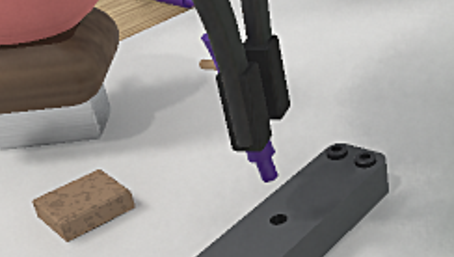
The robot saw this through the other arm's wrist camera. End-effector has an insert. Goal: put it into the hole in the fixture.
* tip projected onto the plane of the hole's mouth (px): (277, 217)
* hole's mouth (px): (278, 219)

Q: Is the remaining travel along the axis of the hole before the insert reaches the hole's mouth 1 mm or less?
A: no
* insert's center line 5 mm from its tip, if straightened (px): (266, 159)

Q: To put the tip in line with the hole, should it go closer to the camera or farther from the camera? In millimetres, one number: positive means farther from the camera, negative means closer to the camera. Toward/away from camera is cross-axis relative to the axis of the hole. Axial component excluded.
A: -0.9

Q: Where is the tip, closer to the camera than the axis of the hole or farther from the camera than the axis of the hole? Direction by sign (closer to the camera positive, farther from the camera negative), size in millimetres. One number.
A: -0.9
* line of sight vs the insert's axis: 60°

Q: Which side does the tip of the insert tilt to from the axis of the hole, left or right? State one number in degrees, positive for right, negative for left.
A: 8

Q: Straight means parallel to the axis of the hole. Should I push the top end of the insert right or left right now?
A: Right
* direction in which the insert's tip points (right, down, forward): [0.20, 0.83, 0.52]
